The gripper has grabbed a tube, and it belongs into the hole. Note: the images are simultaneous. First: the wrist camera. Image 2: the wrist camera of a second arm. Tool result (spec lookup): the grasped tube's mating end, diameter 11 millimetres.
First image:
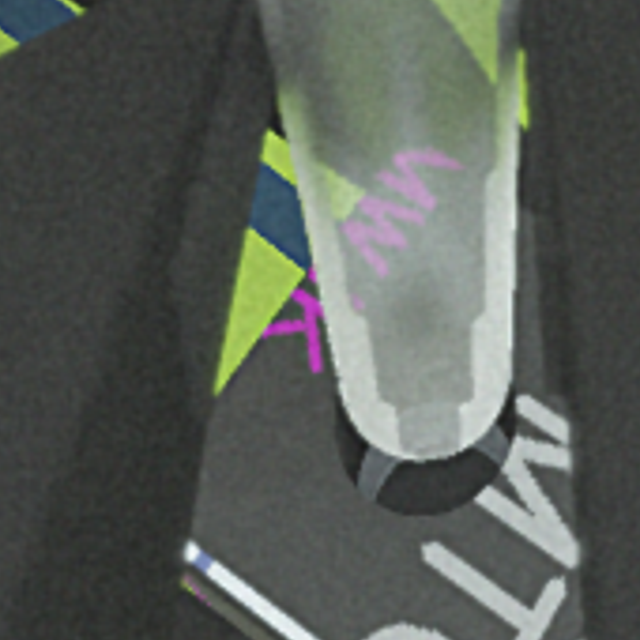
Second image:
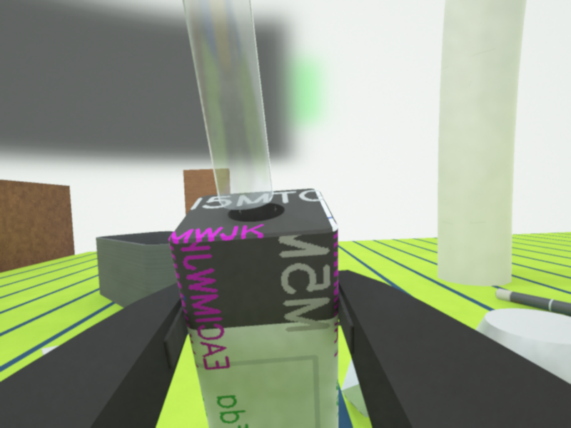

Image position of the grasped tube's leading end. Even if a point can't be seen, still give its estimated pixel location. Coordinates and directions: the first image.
(425, 374)
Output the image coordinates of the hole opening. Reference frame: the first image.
(425, 416)
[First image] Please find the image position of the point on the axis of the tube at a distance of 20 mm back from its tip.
(415, 260)
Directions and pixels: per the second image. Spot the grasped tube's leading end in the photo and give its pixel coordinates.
(247, 201)
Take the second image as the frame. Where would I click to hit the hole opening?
(256, 211)
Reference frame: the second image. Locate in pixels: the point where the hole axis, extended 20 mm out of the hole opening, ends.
(246, 111)
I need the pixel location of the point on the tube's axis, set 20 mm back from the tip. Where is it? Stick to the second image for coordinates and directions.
(231, 96)
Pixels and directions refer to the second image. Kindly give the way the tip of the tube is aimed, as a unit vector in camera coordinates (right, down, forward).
[0.09, 0.93, 0.36]
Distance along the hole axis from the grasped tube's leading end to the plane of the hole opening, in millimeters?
2.6 mm
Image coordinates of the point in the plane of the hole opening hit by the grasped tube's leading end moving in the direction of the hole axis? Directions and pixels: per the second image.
(248, 213)
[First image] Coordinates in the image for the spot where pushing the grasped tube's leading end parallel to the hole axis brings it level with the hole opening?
(427, 386)
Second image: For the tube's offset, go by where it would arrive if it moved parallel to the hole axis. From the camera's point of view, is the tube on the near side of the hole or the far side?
The near side.
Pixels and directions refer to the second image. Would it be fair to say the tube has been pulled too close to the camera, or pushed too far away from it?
pulled
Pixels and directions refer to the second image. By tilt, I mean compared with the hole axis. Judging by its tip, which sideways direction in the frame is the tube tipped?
Right
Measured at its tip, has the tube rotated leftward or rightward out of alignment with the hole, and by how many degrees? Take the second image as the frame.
Rightward, 2°
